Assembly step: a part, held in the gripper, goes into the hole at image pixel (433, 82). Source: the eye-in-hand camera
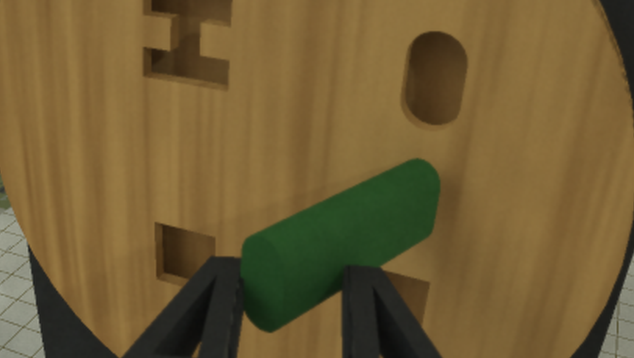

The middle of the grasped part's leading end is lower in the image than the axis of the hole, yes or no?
yes
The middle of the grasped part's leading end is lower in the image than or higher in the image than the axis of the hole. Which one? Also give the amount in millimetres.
lower, 19 mm
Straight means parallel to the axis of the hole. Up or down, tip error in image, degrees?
Down 3°
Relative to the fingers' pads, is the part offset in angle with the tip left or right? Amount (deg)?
right, 40°
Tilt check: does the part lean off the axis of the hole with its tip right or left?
right
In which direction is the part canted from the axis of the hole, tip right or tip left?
right
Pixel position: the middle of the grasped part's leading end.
(417, 199)
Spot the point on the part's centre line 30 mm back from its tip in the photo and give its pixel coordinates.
(289, 269)
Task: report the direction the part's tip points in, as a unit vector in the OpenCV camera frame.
[0.61, -0.40, 0.69]
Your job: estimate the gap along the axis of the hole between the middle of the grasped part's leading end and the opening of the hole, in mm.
3 mm
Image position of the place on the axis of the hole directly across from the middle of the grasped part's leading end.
(429, 86)
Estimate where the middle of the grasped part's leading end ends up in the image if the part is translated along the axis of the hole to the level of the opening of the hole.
(421, 193)
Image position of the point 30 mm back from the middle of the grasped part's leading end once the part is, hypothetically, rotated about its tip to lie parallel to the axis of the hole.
(361, 297)
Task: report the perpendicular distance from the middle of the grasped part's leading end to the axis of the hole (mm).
19 mm
